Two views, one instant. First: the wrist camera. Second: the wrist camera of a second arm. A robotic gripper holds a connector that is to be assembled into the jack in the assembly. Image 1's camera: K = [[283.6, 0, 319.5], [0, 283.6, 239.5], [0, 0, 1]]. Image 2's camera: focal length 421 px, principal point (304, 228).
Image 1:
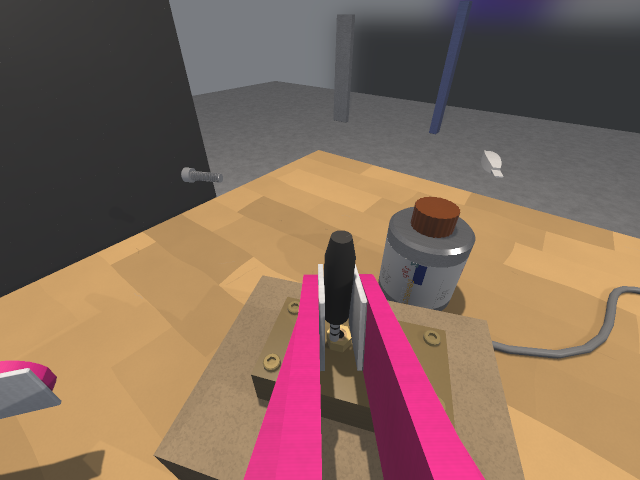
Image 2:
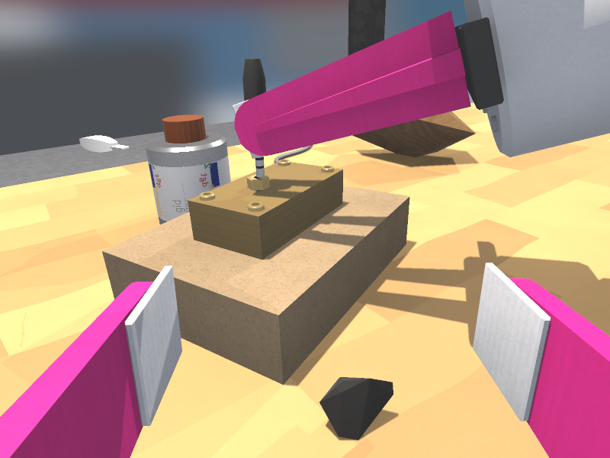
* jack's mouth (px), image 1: (339, 334)
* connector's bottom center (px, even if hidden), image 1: (334, 338)
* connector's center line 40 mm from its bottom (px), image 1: (340, 254)
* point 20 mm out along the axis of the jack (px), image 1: (342, 298)
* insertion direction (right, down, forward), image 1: [-0.01, 0.79, 0.61]
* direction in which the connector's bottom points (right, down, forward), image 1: [-0.01, 0.79, 0.61]
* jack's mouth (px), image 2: (257, 177)
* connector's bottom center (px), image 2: (260, 177)
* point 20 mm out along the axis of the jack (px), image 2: (254, 129)
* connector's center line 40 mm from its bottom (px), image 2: (253, 76)
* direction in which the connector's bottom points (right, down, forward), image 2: [0.02, 0.91, 0.41]
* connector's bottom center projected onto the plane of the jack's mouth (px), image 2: (260, 179)
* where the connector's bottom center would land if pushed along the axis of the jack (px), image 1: (333, 339)
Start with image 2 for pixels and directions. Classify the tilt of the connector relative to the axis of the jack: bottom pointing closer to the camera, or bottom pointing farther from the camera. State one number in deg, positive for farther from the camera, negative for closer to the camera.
0
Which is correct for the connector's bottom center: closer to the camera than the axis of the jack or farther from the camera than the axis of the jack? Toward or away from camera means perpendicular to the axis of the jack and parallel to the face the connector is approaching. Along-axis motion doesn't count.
closer
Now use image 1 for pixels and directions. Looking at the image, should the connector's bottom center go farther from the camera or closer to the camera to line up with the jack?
farther
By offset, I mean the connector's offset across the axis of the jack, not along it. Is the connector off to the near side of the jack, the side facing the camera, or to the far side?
near
